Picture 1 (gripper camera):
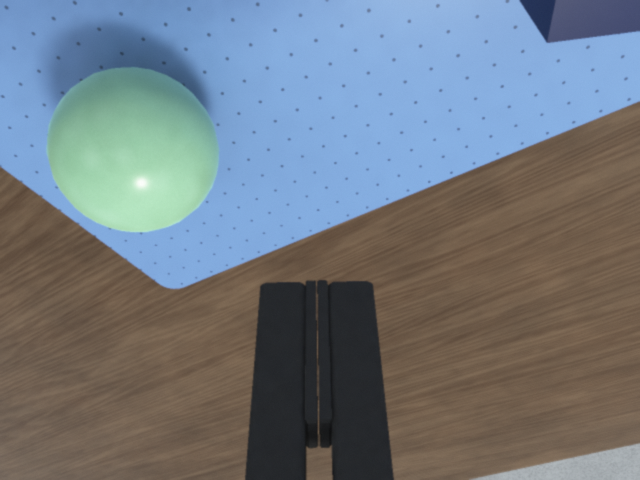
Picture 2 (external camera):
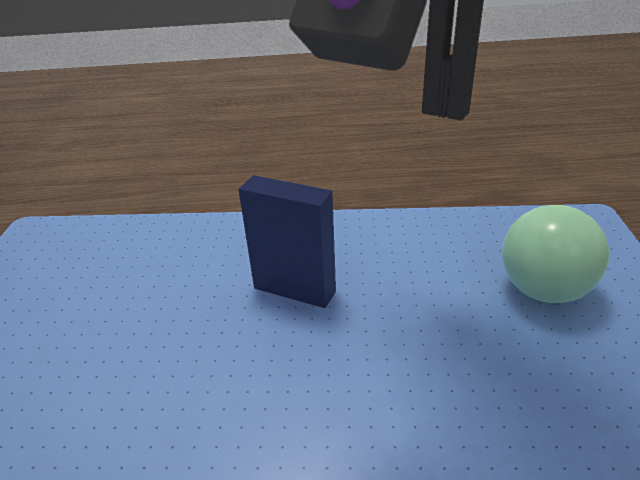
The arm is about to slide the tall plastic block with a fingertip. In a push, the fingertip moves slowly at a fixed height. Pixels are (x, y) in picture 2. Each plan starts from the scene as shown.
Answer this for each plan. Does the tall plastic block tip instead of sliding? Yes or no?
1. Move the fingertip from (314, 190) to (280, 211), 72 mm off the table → Yes
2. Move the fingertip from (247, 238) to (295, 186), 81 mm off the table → Yes
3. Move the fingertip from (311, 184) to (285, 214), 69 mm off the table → Yes
